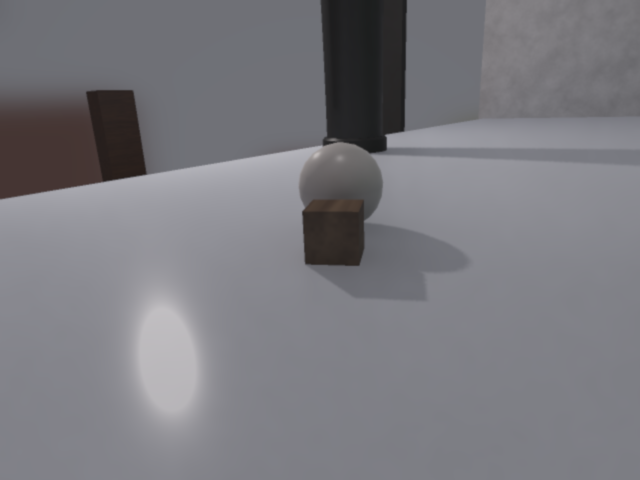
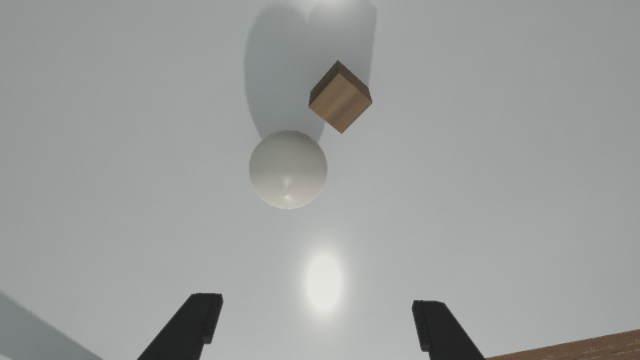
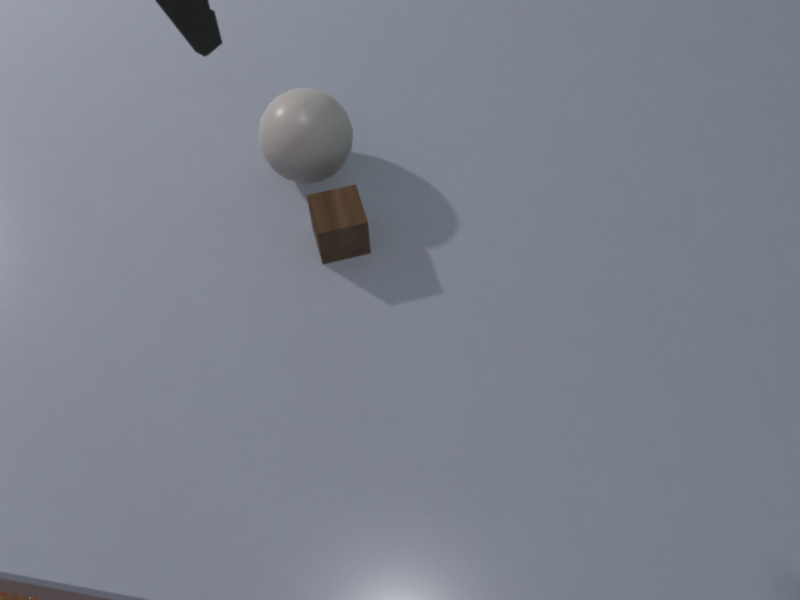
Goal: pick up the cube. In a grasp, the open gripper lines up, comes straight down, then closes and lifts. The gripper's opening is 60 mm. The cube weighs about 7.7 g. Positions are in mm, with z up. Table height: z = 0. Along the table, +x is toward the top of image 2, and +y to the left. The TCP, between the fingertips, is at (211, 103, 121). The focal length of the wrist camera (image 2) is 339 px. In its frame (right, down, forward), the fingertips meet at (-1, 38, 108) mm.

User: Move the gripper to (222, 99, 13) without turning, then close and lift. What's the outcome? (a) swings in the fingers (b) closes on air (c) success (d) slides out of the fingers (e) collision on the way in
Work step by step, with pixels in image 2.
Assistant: Open fingertips: (276, 121) and (382, 125)
Their height above the table: 13 mm
Way in: clear.
The fingers overlap it by 10 mm from their tips.
They meet a corner or a slope.
That's too steep for friction to hold.
Answer: d

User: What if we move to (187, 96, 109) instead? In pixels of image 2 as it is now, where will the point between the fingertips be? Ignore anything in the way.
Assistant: (334, 312)

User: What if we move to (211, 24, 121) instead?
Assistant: (568, 304)

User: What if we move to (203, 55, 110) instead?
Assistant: (450, 289)

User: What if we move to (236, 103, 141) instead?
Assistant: (314, 307)

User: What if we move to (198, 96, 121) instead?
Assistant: (335, 324)

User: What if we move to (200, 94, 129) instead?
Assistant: (343, 345)

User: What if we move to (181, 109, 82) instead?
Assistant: (305, 267)
